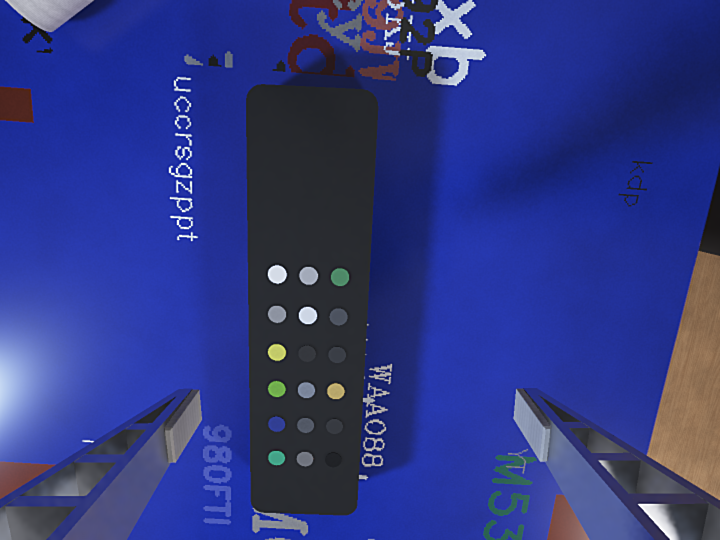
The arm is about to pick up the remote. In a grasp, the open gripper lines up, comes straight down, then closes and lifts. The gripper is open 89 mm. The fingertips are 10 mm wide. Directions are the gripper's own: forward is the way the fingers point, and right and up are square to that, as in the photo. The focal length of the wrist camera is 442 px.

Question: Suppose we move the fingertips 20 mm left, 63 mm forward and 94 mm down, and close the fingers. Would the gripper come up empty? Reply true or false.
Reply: true

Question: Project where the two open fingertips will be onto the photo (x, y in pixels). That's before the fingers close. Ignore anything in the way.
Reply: (222, 514) and (411, 513)

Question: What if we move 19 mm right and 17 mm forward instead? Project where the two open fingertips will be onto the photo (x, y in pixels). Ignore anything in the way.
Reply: (278, 376) and (555, 376)

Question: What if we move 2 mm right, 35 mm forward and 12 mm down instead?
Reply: (240, 382) and (483, 382)

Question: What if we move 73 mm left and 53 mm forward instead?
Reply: (65, 335) and (287, 334)

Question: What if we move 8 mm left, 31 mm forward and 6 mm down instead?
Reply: (211, 372) and (461, 372)
